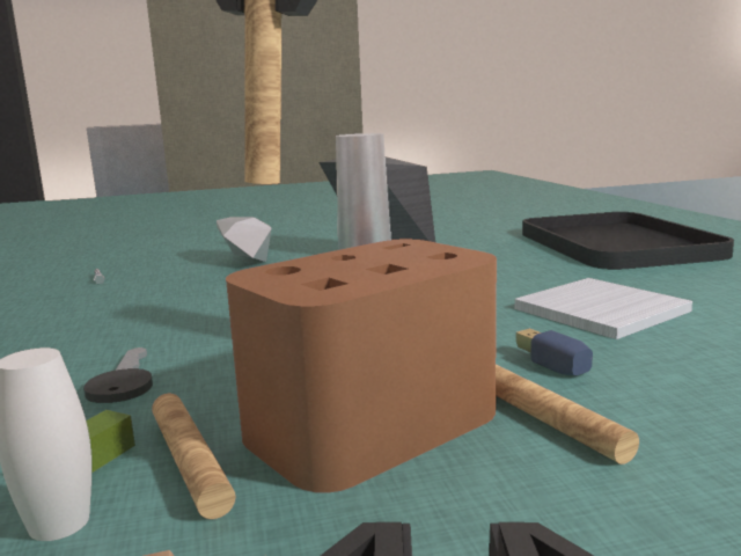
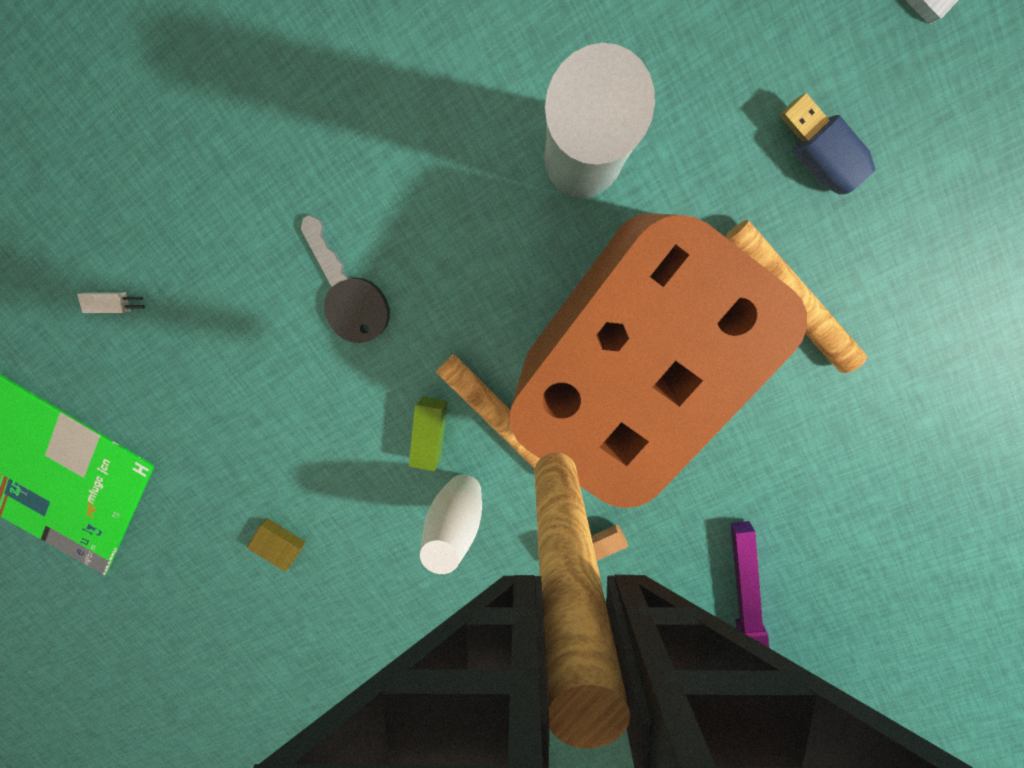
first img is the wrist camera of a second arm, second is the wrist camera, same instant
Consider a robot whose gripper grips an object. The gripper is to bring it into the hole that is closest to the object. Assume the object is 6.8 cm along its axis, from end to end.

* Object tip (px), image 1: [262, 181]
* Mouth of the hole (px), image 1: [283, 270]
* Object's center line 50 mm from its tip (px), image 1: [263, 5]
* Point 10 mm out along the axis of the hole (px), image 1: [280, 240]
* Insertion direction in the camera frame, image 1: [0.04, 0.97, 0.26]
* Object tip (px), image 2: [555, 471]
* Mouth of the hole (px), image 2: [561, 400]
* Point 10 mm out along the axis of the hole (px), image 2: [561, 413]
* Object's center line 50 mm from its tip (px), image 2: [574, 615]
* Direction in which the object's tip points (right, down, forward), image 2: [0.02, -0.30, 0.96]
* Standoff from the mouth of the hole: 29.8 mm
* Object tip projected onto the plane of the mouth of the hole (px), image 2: [557, 424]
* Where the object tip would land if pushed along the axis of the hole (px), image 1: [270, 276]
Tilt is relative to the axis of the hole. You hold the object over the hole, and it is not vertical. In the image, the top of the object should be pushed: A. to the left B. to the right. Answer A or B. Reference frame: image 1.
A
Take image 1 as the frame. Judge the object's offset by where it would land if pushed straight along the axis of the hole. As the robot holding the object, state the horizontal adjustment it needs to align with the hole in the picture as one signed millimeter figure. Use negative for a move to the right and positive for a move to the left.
-4.3 mm
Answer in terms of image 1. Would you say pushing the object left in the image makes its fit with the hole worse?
Yes
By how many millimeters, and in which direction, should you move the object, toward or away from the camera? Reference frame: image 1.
6.6 mm away from the camera
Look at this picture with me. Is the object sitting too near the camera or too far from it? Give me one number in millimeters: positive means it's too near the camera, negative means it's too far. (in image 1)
+6.6 mm
